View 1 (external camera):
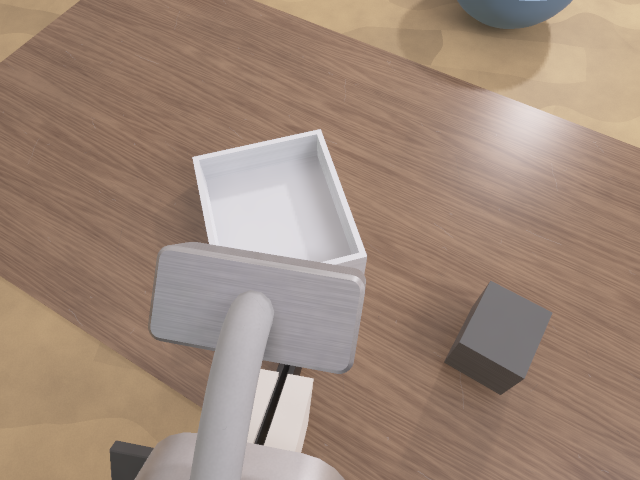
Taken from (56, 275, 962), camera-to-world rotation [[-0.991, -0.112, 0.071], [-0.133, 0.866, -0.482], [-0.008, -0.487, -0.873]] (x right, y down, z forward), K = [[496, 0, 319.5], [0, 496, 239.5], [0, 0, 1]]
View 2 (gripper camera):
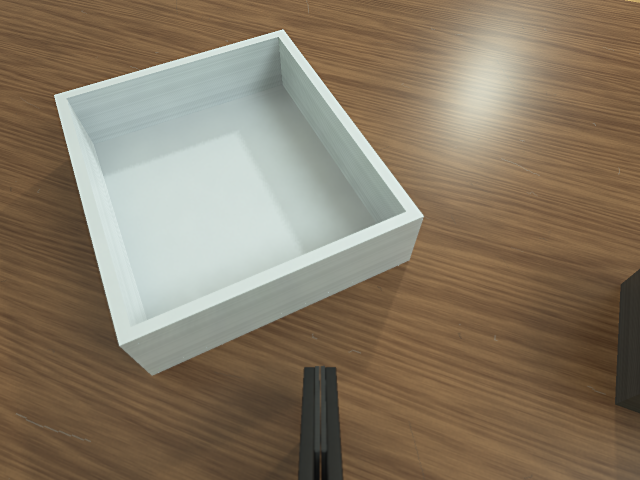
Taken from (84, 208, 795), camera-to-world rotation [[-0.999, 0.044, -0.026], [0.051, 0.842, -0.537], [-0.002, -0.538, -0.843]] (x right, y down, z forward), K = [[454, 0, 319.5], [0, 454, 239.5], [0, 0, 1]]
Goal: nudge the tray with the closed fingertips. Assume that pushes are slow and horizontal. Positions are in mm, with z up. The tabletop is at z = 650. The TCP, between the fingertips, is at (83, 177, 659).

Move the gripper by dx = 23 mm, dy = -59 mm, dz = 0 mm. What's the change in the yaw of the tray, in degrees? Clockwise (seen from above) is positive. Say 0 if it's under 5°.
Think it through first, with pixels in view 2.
The push goes from (320, 400) to (247, 234).
In view 2, it goes mostly up.
The center of mass is at (229, 183).
The push's line passes through the center of mass.
Pushing up, through the center of mass, slides it with almost no turn.
Answer: 0

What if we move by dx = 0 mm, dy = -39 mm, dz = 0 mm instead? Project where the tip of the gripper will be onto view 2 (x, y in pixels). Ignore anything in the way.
(314, 281)

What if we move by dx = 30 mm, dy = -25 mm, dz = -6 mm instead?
(224, 330)

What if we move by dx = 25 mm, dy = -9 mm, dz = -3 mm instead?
(236, 377)

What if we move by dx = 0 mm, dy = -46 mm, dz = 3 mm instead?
(313, 259)
